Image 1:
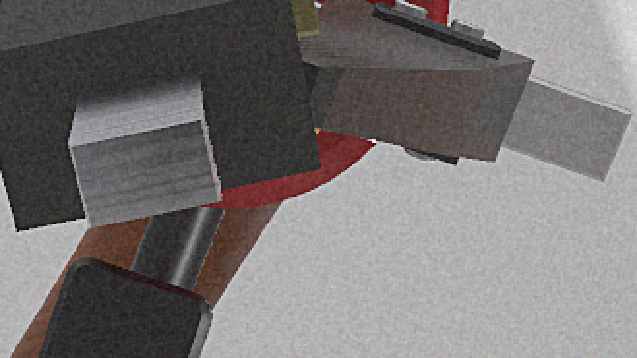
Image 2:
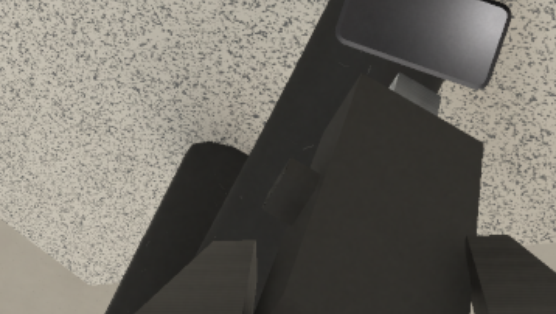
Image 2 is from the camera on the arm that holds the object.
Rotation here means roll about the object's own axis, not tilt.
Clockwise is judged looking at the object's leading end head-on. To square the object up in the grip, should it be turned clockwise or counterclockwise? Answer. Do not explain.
clockwise

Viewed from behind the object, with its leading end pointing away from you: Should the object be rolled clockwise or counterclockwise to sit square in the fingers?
counterclockwise

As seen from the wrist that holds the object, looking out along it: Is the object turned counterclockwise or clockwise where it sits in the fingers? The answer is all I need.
clockwise
